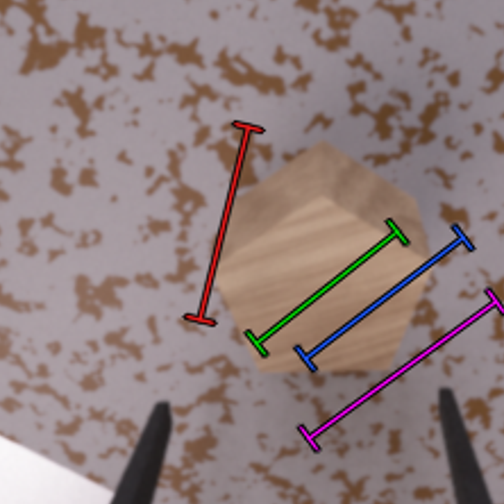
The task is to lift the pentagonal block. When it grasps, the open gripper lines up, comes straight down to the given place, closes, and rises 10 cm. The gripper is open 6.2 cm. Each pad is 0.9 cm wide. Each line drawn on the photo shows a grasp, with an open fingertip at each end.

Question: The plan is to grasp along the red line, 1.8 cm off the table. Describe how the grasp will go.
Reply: A finger catches its edge, and pushes it aside.
